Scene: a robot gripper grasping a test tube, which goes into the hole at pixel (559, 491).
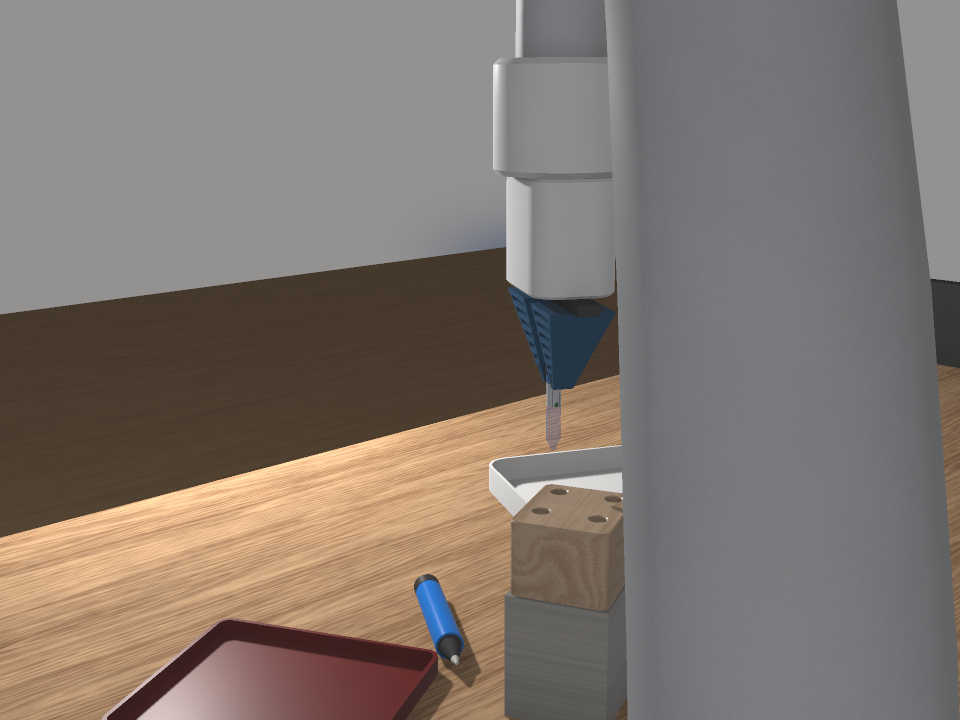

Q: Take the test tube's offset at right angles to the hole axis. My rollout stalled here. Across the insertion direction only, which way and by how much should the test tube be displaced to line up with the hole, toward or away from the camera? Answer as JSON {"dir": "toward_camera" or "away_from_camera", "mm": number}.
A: {"dir": "toward_camera", "mm": 11.3}

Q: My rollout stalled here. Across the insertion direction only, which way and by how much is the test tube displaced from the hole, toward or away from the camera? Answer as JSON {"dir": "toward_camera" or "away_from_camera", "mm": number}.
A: {"dir": "away_from_camera", "mm": 11.3}

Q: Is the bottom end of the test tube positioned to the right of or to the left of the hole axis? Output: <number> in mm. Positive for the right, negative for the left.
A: -3.9

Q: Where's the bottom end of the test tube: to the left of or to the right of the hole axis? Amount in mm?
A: 3.9 mm left

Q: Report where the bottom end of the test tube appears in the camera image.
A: [553, 450]

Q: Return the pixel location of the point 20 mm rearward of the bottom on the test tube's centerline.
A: [553, 415]

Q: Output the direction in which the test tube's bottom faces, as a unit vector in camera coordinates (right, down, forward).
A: [0.00, 0.97, 0.24]

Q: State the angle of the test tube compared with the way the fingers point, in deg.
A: 0

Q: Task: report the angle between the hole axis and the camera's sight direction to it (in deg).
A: 70

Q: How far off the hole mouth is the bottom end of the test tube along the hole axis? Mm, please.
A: 20.3 mm

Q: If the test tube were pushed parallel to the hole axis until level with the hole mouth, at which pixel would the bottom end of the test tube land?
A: [552, 484]

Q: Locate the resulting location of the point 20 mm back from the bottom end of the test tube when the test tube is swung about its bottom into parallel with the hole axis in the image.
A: [553, 415]
